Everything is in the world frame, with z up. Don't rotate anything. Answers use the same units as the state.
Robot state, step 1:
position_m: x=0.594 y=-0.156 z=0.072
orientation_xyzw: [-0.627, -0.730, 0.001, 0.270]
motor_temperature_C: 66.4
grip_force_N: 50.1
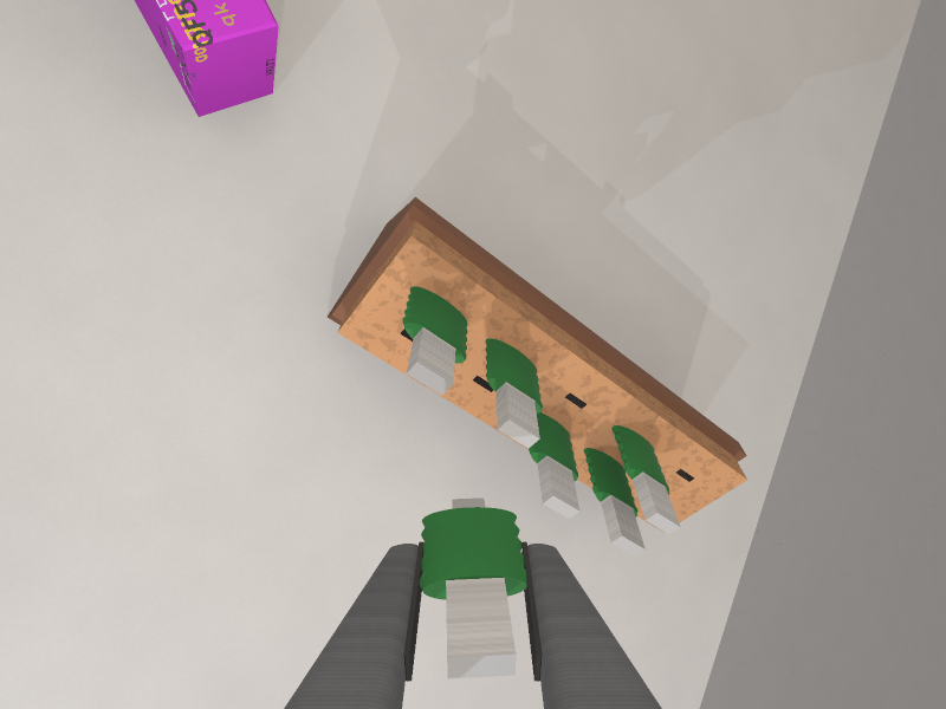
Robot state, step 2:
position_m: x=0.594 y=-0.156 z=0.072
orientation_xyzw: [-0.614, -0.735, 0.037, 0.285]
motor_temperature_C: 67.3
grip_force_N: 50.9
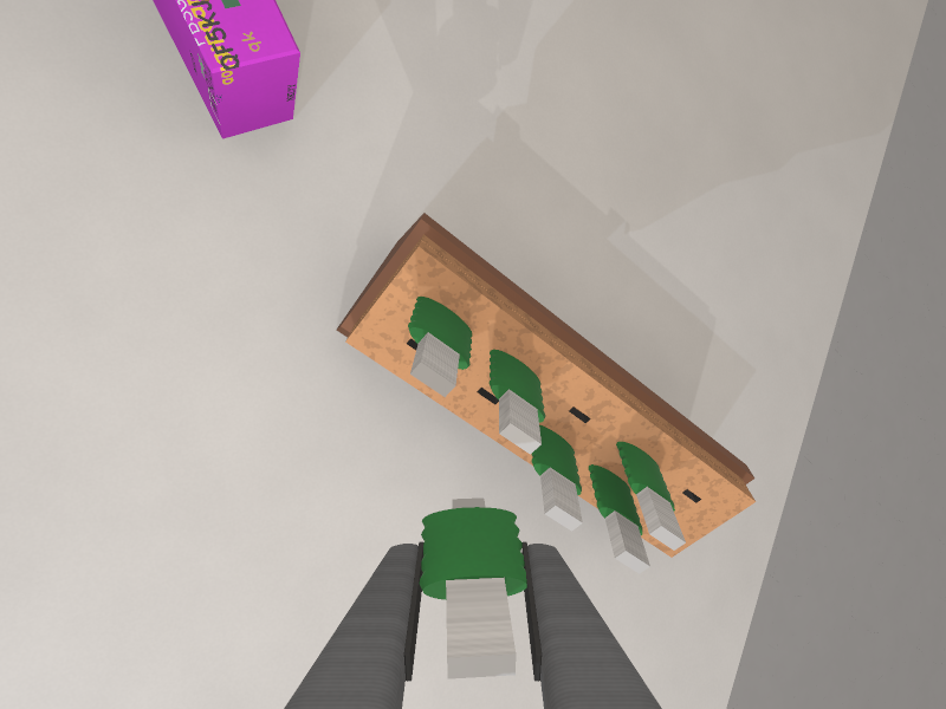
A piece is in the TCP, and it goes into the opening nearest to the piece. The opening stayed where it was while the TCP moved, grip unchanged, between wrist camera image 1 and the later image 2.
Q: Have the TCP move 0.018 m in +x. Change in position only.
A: x=0.018 y=0.000 z=0.000
